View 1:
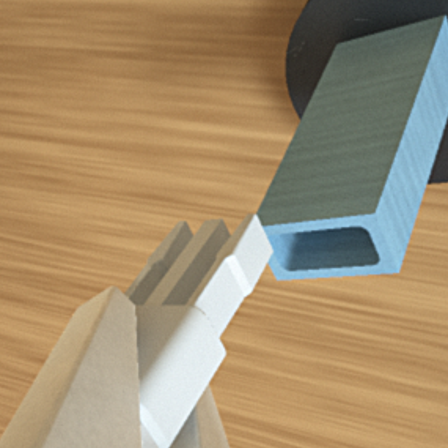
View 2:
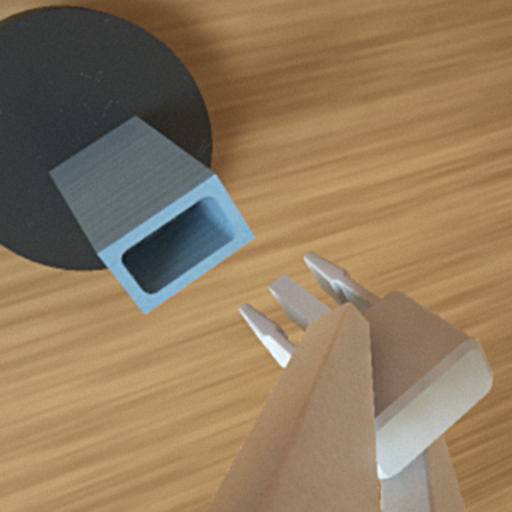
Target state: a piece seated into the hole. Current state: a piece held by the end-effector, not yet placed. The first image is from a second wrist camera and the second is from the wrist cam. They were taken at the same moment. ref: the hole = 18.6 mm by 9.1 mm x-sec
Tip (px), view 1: (224, 236)
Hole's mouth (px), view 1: (322, 249)
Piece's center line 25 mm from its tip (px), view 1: (150, 343)
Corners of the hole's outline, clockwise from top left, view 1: (264, 235), (366, 224), (382, 264), (283, 271)
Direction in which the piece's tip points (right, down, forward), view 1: [0.50, -0.68, 0.53]
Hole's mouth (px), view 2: (179, 245)
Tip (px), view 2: (285, 295)
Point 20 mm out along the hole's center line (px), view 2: (216, 286)
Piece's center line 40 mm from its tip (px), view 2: (430, 411)
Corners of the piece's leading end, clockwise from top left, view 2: (238, 308), (311, 250), (329, 283), (260, 339)
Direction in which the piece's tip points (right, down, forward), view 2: [-0.53, -0.41, 0.74]
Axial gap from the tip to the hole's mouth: 9.9 mm
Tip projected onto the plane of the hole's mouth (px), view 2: (264, 276)
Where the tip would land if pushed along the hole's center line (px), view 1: (244, 196)

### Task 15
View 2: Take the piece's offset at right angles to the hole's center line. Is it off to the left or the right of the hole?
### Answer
right

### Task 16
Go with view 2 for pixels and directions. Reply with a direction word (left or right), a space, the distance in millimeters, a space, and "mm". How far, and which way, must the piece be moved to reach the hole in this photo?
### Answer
left 14.5 mm

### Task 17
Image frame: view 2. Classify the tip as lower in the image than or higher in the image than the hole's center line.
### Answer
Lower

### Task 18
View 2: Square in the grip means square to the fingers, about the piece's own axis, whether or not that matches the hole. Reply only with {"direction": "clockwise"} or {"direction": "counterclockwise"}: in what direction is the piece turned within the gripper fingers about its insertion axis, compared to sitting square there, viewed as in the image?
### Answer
{"direction": "clockwise"}

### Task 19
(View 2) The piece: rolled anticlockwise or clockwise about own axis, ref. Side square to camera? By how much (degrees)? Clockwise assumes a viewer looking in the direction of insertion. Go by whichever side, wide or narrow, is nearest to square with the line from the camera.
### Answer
Clockwise, 15 degrees

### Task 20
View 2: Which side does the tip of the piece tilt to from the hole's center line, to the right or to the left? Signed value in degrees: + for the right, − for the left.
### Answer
-6

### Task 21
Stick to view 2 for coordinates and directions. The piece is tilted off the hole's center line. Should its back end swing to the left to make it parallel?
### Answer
Yes

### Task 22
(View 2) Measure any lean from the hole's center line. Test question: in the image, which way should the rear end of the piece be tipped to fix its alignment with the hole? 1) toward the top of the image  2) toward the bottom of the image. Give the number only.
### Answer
1
